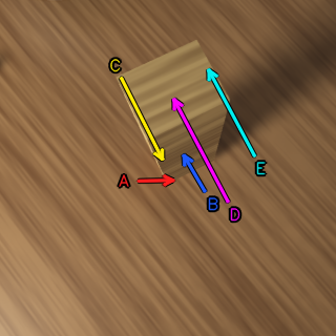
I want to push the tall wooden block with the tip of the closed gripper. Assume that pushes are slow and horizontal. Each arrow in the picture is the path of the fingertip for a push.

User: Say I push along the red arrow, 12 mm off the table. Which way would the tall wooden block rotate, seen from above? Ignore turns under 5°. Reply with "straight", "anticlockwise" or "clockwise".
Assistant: anticlockwise
